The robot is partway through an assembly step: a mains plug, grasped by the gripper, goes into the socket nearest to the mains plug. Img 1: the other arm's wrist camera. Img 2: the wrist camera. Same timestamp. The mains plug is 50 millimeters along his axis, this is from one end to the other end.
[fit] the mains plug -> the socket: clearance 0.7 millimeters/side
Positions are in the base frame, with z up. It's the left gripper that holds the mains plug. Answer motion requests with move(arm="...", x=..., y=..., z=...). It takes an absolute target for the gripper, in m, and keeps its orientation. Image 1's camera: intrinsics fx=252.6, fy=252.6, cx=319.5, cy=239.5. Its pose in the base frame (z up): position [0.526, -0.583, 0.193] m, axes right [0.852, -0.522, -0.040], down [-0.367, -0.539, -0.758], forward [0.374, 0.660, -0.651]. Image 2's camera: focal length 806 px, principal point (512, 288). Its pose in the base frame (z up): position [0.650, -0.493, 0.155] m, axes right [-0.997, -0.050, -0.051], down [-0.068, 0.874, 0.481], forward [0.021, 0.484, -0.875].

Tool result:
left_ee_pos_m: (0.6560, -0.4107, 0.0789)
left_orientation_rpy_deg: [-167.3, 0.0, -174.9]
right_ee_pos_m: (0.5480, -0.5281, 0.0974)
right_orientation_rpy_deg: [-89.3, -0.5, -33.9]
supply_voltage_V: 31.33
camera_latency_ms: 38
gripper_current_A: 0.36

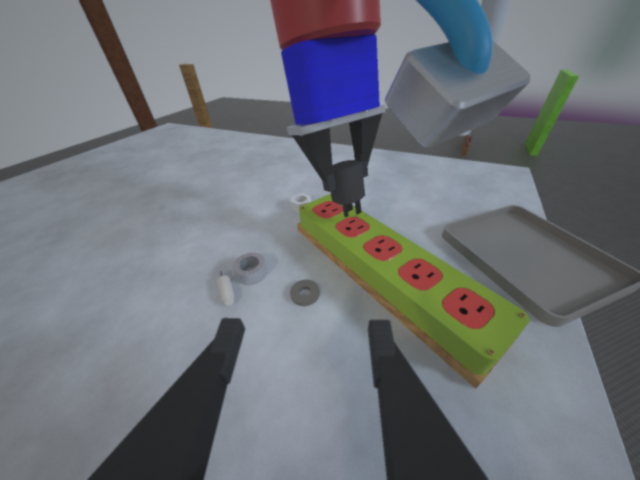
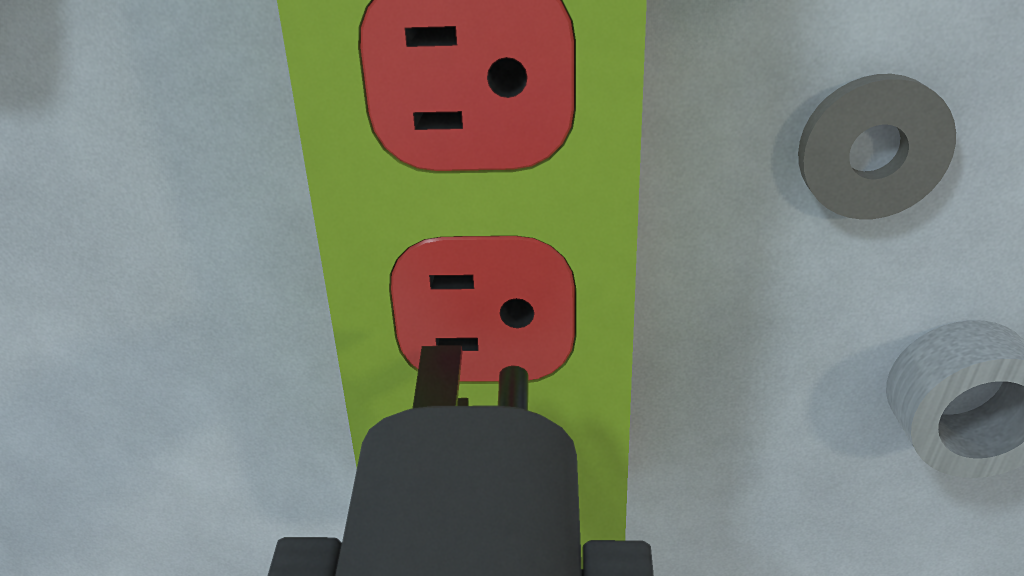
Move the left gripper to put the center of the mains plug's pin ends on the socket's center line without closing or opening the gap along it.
move(arm="left", x=0.6563, y=-0.4141, z=0.0789)
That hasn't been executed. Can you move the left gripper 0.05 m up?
move(arm="left", x=0.6560, y=-0.4107, z=0.1289)
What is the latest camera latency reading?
38 ms
